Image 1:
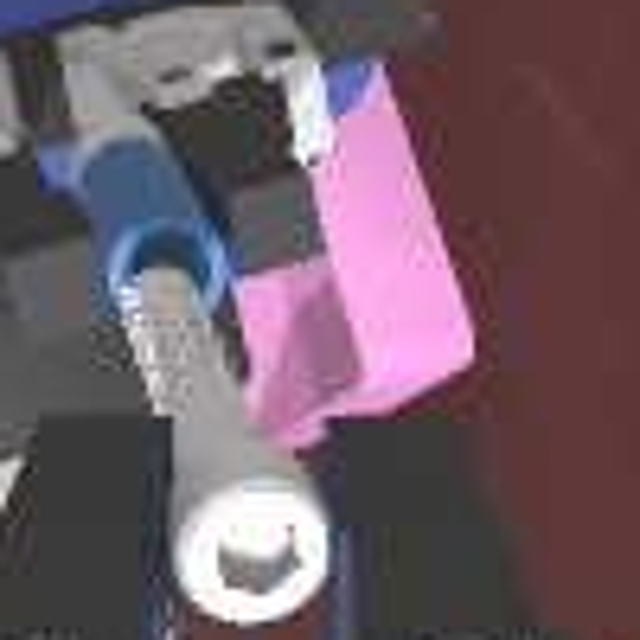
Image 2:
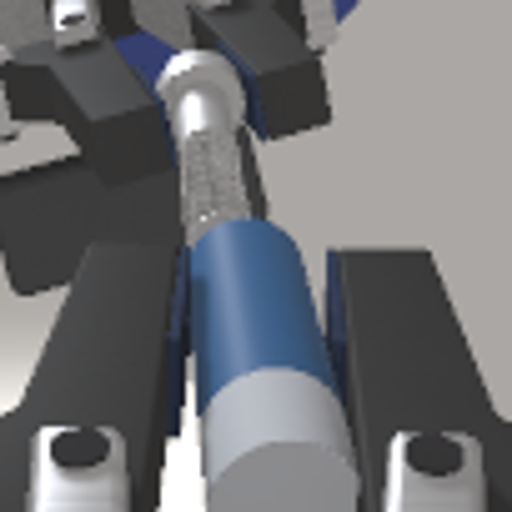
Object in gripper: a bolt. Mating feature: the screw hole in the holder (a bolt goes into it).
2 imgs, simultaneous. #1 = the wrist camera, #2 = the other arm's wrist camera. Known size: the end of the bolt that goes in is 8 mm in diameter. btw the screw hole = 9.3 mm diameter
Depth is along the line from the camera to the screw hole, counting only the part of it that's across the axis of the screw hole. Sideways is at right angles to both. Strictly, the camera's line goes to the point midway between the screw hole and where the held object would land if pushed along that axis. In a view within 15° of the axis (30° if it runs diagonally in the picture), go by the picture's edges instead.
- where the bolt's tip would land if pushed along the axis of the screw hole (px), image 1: [148, 274]
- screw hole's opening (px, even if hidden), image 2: [245, 272]
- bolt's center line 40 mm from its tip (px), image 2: [202, 110]
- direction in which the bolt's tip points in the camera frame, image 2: [0.07, 0.26, -0.96]
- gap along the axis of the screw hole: 7.7 mm
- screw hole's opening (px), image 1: [168, 272]
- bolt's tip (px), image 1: [159, 300]
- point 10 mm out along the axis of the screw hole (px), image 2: [238, 232]
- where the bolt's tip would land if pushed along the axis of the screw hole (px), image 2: [225, 276]
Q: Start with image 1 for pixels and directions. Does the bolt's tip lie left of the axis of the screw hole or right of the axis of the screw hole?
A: left
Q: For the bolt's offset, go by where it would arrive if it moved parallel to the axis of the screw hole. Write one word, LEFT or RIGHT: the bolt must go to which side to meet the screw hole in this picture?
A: RIGHT
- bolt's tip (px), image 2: [220, 245]
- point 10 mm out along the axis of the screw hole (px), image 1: [183, 307]
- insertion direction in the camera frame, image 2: [0.07, 0.22, -0.97]
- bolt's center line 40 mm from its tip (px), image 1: [235, 498]
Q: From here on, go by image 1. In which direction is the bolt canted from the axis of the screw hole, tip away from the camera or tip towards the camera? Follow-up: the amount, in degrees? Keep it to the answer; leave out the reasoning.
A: towards, 2 degrees
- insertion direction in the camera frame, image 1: [-0.17, -0.22, 0.96]
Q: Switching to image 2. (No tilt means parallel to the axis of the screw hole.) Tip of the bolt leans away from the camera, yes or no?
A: Yes
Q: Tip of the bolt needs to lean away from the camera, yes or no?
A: No
